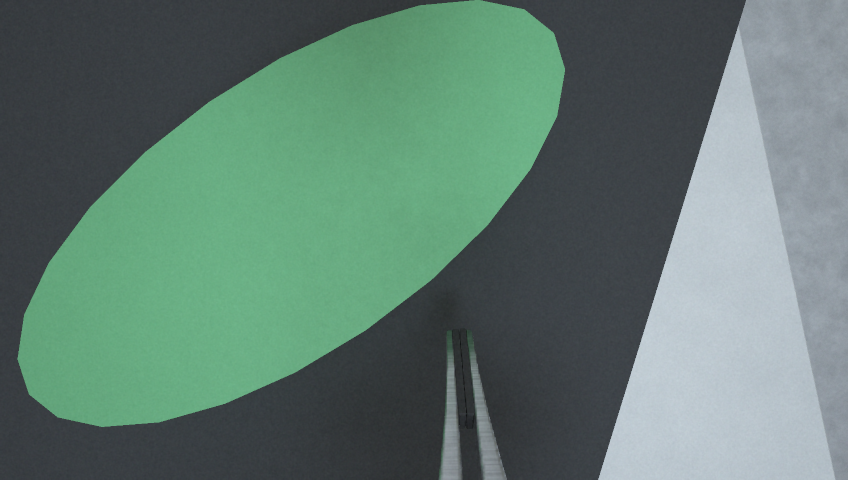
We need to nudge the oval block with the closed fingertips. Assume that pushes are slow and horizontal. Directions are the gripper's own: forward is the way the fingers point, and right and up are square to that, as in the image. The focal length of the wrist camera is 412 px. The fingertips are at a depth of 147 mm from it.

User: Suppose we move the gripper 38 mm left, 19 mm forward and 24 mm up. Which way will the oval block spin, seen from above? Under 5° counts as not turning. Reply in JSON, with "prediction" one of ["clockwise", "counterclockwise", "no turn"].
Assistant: {"prediction": "no turn"}

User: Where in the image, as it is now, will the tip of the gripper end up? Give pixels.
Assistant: (349, 252)

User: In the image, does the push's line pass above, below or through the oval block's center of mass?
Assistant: Through it

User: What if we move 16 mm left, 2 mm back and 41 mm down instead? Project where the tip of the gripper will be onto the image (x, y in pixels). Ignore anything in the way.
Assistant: (417, 402)

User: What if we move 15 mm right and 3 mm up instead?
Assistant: (503, 329)
